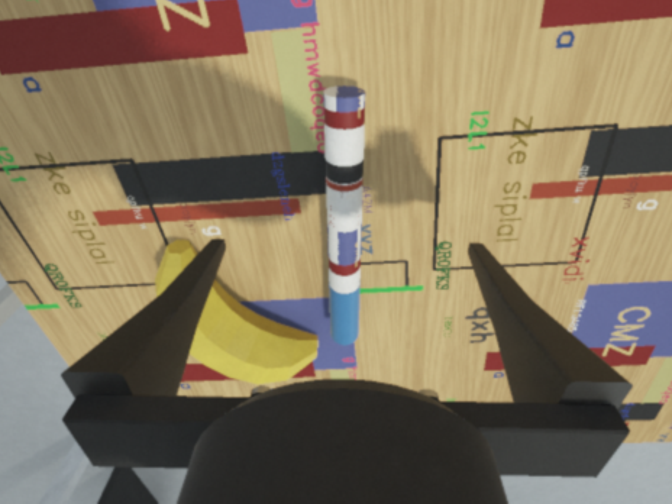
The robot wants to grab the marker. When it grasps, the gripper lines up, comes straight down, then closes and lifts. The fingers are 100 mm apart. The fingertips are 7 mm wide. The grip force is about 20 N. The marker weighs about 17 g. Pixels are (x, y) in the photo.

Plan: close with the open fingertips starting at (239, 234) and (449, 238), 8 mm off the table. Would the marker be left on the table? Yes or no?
No
